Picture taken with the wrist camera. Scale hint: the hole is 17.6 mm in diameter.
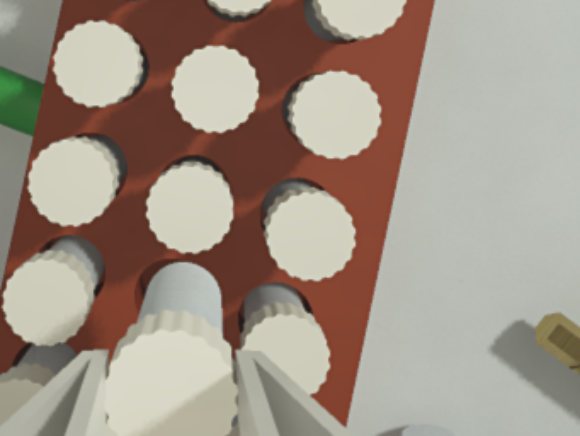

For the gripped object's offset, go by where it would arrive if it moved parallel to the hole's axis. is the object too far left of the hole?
no

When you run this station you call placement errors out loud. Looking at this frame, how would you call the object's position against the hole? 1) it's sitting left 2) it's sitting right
2

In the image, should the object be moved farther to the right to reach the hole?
No

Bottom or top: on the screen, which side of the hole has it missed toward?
top

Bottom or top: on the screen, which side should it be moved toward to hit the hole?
bottom

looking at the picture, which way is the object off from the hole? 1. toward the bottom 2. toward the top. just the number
2
